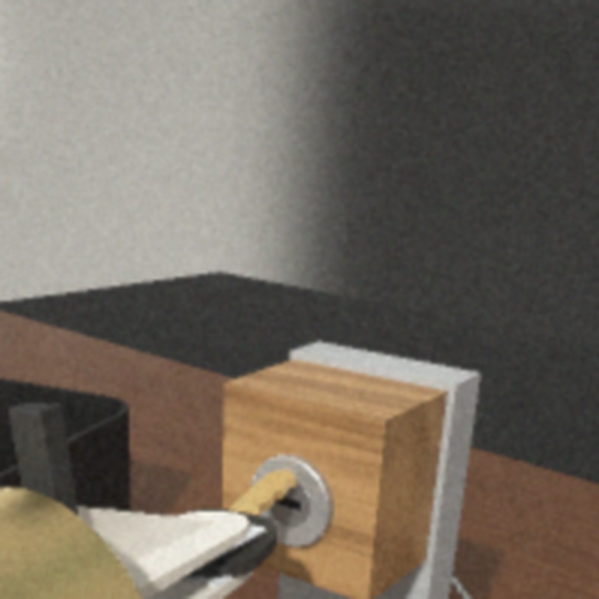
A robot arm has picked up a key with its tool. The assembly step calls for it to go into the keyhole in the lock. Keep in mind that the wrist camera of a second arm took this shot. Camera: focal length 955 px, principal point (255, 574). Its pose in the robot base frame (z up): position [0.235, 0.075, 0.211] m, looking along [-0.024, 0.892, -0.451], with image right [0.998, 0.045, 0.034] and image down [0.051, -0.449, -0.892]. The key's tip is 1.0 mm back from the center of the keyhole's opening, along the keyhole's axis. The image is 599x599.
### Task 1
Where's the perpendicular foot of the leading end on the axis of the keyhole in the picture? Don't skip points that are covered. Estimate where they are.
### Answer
(286, 503)
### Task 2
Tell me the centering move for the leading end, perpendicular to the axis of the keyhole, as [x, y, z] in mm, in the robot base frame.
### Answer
[0.0, 0.0, -8.6]
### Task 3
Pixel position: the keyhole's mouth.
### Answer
(288, 502)
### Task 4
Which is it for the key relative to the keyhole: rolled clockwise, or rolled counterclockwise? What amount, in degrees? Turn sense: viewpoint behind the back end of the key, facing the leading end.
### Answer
Unclear from this view: somewhere between 21.0° clockwise and 8.0° counterclockwise. A closer look or another angle would help.
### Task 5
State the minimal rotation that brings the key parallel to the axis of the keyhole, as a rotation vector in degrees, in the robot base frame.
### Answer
[-5, 3, -9]
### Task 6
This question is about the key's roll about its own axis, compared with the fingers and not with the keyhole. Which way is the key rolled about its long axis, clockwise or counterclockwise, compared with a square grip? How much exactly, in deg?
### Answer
Hard to tell from this view: somewhere between 14.0° clockwise and 15.0° counterclockwise. I'd look again from closer, or from another side.
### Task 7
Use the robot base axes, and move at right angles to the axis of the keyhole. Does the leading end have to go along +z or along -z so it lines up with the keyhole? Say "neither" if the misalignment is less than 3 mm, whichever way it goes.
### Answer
-z
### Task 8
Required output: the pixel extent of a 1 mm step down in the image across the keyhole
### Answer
3.6
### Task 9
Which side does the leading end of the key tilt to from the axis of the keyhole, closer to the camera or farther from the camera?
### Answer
Farther
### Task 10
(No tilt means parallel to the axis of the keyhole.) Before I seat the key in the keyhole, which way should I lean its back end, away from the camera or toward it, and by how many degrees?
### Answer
Away from the camera, by 4.1 degrees.
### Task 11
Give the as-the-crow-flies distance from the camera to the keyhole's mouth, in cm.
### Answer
26.9 cm
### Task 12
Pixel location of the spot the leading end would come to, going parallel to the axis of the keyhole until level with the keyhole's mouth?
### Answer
(289, 473)
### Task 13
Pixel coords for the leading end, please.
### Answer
(287, 474)
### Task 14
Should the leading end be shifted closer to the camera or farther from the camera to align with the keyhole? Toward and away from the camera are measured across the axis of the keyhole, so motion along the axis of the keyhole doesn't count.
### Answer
Farther
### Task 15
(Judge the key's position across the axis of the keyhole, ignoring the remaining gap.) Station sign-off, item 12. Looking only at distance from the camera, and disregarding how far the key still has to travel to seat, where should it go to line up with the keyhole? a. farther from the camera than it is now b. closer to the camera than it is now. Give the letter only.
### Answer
a
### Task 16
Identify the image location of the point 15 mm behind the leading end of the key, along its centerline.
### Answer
(263, 497)
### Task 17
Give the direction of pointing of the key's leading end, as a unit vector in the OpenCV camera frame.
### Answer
[0.45, -0.48, 0.76]
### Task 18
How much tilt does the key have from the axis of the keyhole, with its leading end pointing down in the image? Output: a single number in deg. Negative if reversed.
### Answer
-10.0
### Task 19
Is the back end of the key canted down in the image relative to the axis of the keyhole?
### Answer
Yes
